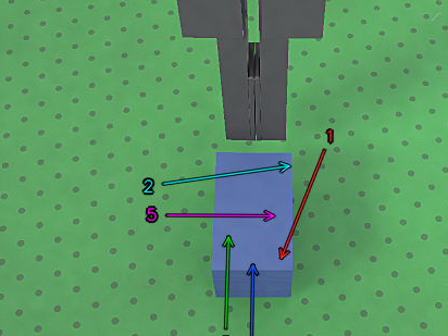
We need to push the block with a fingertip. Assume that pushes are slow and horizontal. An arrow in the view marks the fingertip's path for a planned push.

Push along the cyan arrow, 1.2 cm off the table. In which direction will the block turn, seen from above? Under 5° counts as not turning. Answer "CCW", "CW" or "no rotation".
CW
